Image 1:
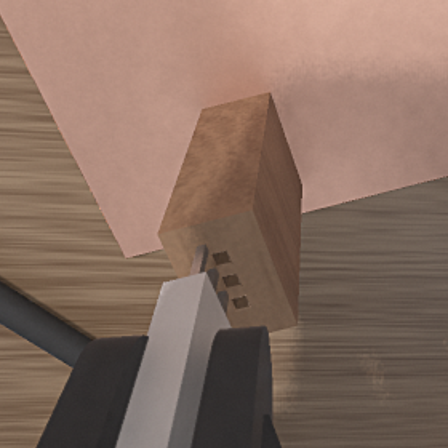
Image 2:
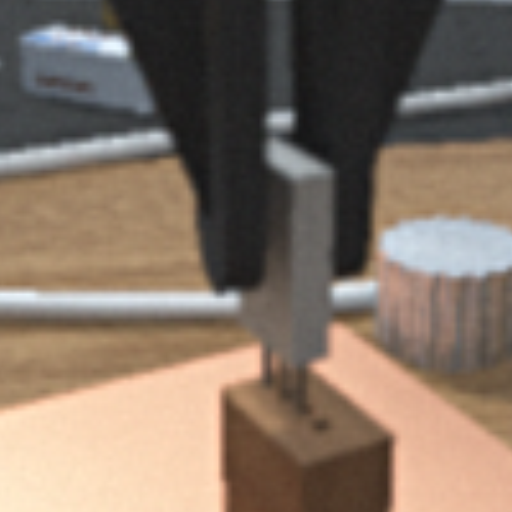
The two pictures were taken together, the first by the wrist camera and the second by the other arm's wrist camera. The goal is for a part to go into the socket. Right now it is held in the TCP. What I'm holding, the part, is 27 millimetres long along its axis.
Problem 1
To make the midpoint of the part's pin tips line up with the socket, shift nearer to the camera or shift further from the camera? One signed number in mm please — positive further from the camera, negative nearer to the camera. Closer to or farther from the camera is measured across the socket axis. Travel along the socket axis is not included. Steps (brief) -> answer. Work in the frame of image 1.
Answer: Image 1: leading end at (213, 272), socket at (230, 282)
Image 2: leading end at (283, 399), socket at (304, 410)
Let g be the gap along the axis, d the offset away from image 1's camera, and s the offset to the right in image 1
s ≈ -2.2 mm
In image 1 it looks -0.9 mm out along the axis: 0.67 g + 0.74 d + 0.01 s = -0.9
In image 2 it looks 1.2 mm out along the axis: 0.87 g - 0.5 d + 0.03 s = 1.2
Solving: g = 0.5 mm, d = -1.6 mm
So: 1.6
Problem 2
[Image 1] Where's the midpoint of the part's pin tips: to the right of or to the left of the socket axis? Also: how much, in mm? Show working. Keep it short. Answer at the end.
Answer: Leading end at (213, 272), socket at (230, 282)
Gap along the axis ≈ 0.5 mm
Pushed straight in, it lands at (214, 269)
Its miss has a component of 19.1 px to the left
Scale that way ≈ 8.74 px/mm
Offset = 19.1 / 8.74 = 2.2 mm
So: Left, 2.2 mm
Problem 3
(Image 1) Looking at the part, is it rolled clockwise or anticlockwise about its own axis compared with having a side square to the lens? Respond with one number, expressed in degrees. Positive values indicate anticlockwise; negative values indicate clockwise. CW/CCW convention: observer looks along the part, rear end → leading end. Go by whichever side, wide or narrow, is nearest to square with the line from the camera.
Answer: 28
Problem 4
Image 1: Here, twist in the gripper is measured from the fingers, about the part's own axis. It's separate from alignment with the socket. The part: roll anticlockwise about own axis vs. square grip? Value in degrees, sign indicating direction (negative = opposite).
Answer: 13
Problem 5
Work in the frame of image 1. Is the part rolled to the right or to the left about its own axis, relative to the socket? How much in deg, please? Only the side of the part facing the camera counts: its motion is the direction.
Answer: 0°
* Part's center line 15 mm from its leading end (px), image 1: (190, 383)
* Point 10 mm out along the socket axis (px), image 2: (305, 324)
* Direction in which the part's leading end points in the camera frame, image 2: [-0.03, 0.92, 0.39]
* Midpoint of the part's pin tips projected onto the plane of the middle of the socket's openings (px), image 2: (283, 403)
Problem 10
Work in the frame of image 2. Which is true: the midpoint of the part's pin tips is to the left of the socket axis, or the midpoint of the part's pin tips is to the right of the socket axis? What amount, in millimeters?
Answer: Left, 2.3 mm
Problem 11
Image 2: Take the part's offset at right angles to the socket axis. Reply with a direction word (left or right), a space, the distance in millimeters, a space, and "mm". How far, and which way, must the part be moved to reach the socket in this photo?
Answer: right 2.3 mm
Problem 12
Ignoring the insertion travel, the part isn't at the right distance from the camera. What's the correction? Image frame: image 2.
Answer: Bring it closer to the camera.
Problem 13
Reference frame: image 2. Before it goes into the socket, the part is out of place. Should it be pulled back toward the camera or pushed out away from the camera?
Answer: Pulled back
